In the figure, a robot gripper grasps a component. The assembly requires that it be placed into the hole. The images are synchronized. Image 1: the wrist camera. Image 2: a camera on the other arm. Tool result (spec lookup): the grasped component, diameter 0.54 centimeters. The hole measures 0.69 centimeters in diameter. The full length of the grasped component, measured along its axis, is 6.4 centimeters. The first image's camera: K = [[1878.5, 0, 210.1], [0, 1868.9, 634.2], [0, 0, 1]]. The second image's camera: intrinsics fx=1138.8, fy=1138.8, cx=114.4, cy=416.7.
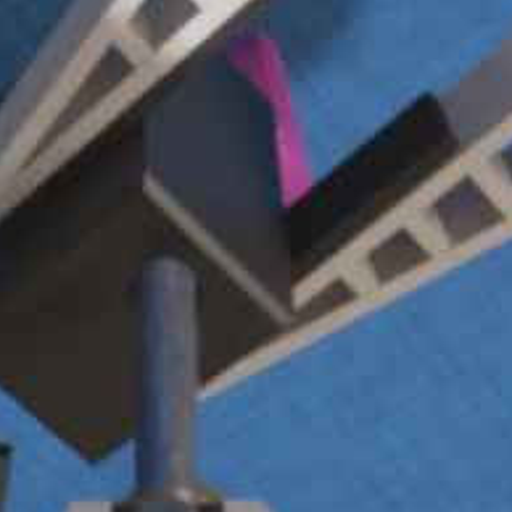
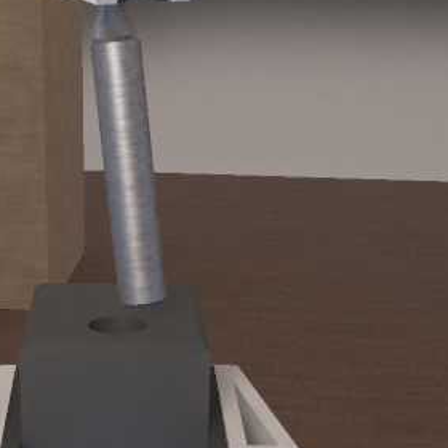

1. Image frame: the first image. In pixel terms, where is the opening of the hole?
[164, 295]
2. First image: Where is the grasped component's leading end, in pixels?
[165, 278]
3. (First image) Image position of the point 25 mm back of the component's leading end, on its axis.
[166, 478]
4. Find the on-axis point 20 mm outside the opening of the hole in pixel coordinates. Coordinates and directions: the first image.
[165, 423]
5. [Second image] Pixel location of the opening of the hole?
[117, 325]
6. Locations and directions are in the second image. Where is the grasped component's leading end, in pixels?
[143, 304]
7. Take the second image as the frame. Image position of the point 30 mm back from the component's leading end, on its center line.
[113, 26]
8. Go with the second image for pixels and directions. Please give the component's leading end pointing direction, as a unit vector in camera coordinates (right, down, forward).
[0.11, 0.95, 0.28]
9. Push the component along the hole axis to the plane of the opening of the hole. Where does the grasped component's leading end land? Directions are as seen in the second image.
[143, 332]
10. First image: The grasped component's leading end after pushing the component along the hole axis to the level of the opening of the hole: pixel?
[164, 258]
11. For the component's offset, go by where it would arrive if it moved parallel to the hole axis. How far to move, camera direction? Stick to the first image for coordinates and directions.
4.0 mm away from the camera.
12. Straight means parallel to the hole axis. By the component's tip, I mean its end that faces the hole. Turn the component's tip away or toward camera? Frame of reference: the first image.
away
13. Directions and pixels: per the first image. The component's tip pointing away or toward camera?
toward
